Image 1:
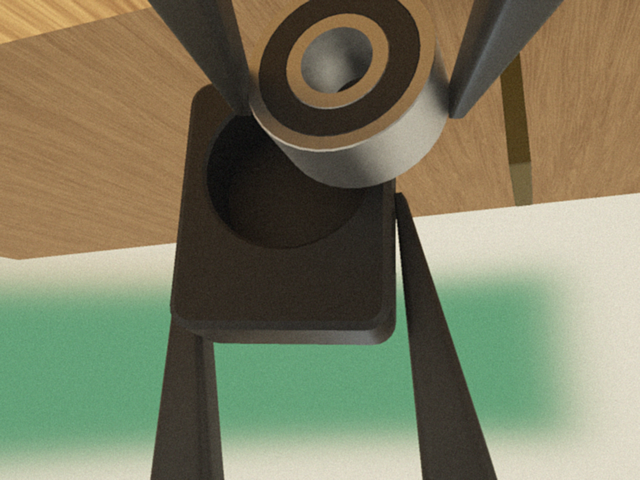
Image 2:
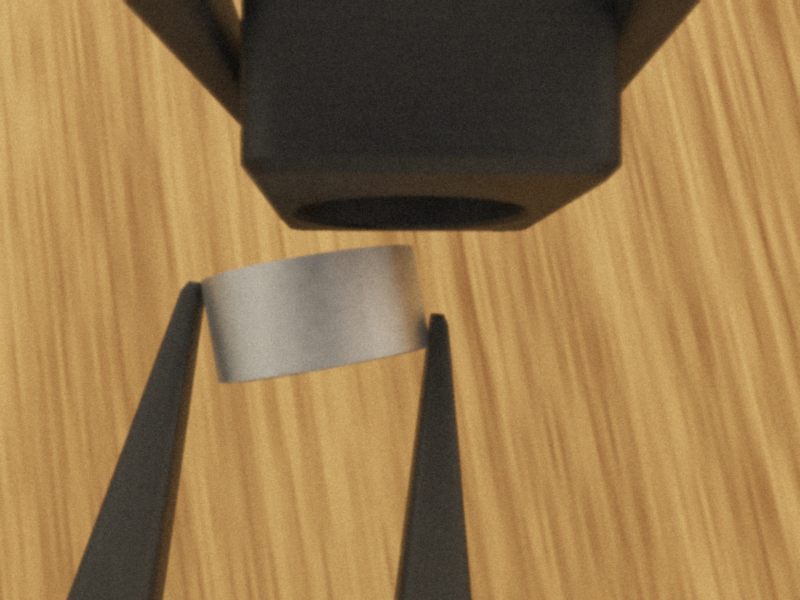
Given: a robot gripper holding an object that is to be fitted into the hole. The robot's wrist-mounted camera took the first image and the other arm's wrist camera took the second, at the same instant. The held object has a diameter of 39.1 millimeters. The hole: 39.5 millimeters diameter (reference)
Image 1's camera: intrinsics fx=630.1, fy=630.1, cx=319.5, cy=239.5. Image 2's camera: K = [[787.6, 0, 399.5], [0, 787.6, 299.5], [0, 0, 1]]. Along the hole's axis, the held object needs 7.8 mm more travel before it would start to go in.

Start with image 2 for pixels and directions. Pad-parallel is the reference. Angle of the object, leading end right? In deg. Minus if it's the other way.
-17
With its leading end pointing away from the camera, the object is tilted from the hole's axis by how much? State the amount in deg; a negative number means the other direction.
0
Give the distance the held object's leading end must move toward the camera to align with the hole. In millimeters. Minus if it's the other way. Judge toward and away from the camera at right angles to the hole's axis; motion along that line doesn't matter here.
+10
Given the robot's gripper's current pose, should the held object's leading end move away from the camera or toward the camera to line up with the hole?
toward
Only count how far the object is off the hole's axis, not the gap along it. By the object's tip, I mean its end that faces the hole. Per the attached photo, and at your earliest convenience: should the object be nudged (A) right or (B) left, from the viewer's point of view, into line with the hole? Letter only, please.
A
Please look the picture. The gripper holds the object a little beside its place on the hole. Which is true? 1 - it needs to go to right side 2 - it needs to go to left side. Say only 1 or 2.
1
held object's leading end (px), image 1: (361, 106)
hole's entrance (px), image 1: (286, 164)
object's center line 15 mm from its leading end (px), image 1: (341, 69)
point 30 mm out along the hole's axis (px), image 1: (252, 99)
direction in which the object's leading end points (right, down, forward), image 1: [0.33, 0.30, 0.90]
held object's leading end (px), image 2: (308, 264)
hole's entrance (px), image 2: (410, 215)
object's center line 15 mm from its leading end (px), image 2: (322, 345)
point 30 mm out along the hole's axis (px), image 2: (411, 389)
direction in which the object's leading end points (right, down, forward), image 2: [-0.17, -0.99, 0.02]
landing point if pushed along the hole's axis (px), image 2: (308, 222)
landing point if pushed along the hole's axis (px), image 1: (364, 123)
